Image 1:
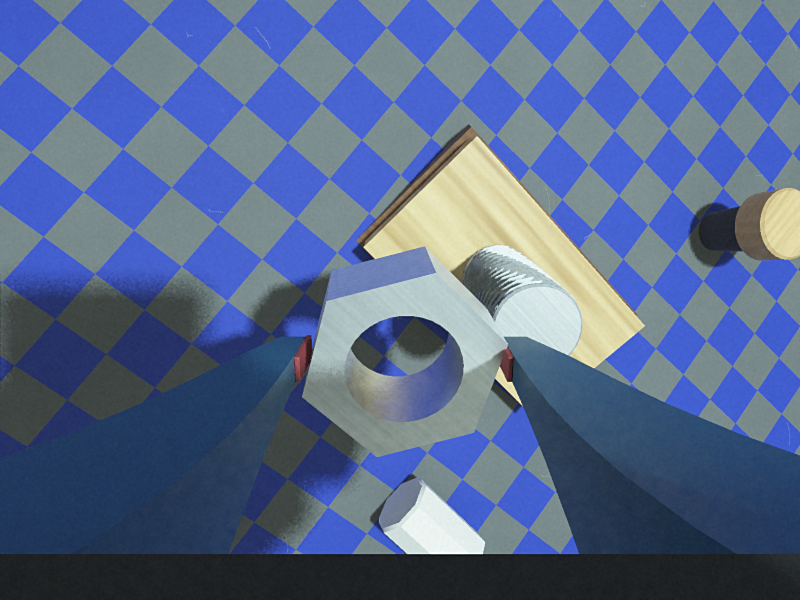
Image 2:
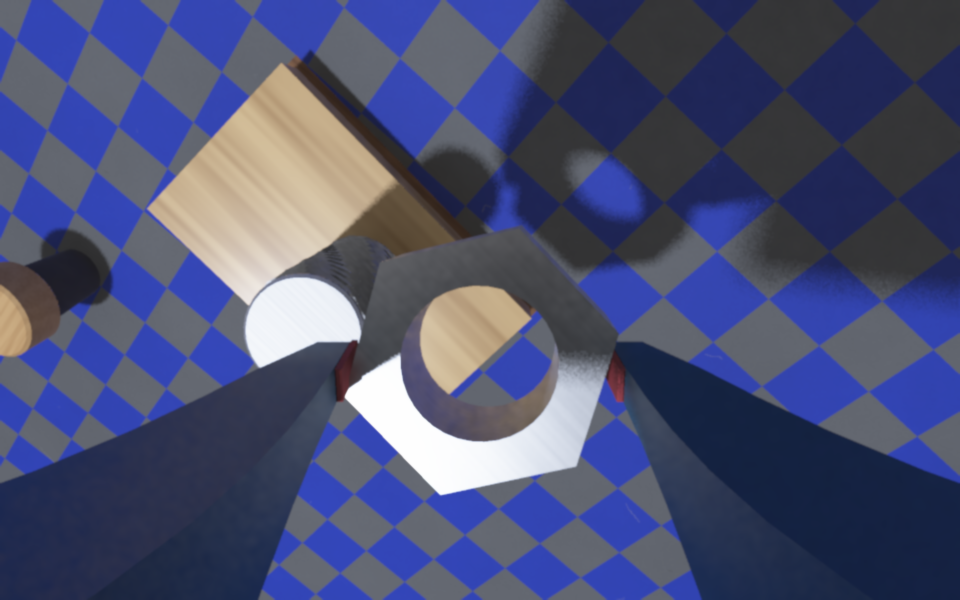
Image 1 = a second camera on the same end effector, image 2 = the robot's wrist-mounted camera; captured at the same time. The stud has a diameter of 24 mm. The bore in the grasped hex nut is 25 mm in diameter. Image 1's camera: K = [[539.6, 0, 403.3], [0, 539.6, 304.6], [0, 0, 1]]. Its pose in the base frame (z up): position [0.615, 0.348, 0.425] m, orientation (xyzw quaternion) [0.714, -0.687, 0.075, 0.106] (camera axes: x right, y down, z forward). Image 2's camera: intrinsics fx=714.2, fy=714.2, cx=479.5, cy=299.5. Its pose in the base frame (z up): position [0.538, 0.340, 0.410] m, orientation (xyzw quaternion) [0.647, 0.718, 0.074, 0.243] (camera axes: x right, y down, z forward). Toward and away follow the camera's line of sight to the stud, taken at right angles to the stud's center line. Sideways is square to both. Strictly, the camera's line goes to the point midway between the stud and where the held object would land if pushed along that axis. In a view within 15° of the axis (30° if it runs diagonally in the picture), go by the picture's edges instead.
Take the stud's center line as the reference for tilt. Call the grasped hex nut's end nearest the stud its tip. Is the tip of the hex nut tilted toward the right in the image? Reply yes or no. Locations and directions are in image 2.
yes

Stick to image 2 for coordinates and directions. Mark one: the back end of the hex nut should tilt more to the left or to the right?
right

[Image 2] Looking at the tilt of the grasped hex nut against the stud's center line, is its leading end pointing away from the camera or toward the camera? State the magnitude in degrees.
away, 2.9°

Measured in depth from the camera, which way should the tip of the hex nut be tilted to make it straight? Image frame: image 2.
Toward the camera

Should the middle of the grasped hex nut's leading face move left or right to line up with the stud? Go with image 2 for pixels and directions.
left

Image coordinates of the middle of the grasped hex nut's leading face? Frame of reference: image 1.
(398, 331)

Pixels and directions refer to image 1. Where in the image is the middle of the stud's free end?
(537, 328)

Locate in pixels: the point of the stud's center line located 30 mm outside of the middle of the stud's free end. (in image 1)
(577, 378)

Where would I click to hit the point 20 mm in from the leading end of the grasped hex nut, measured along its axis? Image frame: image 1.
(404, 370)

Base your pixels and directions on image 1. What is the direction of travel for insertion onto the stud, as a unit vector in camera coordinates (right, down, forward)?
[-0.02, -0.28, 0.96]

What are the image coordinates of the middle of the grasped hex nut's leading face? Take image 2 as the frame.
(487, 340)

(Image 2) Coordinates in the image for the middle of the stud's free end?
(303, 334)

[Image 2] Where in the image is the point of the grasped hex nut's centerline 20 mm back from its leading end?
(479, 364)

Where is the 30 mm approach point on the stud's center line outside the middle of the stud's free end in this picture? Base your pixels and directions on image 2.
(249, 387)

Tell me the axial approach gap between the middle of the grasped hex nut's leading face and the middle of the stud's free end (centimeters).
0.23 cm

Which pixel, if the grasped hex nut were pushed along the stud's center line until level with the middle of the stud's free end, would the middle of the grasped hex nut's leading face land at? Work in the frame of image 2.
(487, 337)

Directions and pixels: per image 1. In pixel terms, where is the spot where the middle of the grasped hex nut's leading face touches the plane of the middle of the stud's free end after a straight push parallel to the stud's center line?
(398, 328)
